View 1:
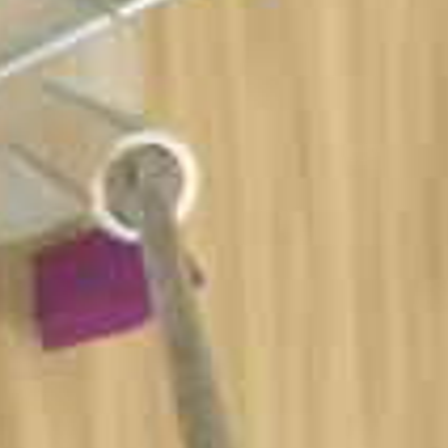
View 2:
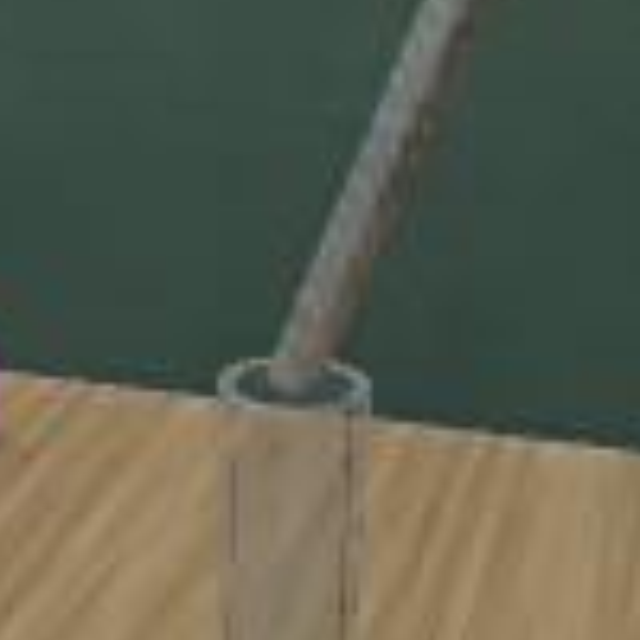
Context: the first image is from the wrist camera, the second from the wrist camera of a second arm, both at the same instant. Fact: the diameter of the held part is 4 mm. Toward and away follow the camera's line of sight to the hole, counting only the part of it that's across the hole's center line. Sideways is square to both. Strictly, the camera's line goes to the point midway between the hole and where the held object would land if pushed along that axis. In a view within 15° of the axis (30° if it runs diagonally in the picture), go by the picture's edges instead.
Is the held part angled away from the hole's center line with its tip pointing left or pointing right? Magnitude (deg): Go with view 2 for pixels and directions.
Left, 20°
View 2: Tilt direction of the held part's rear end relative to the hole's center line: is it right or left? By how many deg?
Right, 20°
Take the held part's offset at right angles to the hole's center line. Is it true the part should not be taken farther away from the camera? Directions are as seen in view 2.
No
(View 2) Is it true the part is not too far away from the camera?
Yes
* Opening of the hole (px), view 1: x=144, y=186
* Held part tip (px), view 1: x=145, y=173
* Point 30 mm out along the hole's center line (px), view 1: x=275, y=267
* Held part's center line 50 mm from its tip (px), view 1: x=197, y=396
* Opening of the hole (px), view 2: x=293, y=384
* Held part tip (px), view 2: x=290, y=382
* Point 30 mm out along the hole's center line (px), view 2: x=306, y=6
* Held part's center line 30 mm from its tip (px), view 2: x=443, y=28
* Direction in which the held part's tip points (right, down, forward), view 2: [-0.36, 0.88, 0.31]
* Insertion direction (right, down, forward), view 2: [-0.02, 0.95, 0.32]
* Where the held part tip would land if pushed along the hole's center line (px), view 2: x=290, y=391
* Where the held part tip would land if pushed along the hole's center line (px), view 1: x=142, y=171
